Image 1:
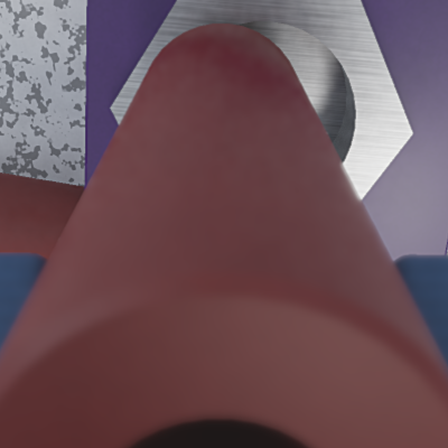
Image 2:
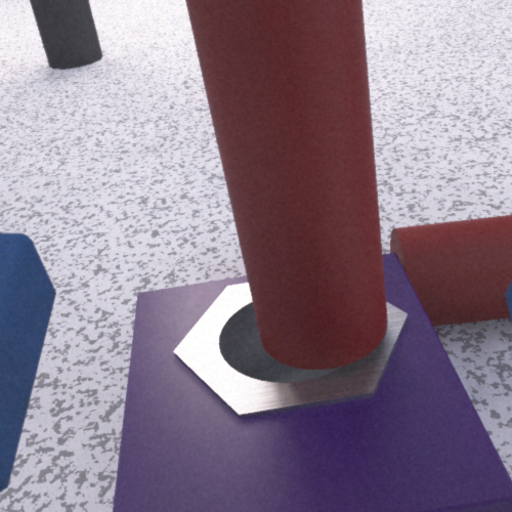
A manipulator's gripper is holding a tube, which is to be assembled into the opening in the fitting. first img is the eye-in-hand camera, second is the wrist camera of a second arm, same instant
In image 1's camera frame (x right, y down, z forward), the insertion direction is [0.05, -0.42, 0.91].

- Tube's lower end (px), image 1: [221, 109]
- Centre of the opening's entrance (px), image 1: [261, 120]
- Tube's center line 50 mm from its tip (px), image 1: [220, 173]
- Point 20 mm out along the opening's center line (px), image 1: [260, 143]
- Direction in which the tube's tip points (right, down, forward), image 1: [0.00, -0.42, 0.91]
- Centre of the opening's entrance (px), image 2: [291, 332]
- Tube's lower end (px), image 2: [323, 326]
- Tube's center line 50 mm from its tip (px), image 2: [294, 137]
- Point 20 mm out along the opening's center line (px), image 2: [282, 265]
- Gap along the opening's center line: 1.7 mm
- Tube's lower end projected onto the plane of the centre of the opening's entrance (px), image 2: [323, 332]
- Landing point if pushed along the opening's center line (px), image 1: [221, 107]

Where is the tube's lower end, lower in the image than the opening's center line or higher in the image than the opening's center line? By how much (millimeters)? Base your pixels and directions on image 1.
Higher, 2.5 mm

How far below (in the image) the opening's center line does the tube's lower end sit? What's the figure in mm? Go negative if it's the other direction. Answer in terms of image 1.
-2.5

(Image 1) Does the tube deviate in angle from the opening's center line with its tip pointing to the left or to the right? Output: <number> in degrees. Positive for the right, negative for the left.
-3

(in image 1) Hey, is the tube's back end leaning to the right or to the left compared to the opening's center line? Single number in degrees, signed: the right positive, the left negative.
3

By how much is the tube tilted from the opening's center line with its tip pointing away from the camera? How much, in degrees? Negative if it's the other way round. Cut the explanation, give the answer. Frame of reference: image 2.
0

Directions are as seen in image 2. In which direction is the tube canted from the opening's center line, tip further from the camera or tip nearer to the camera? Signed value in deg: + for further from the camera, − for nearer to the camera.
0
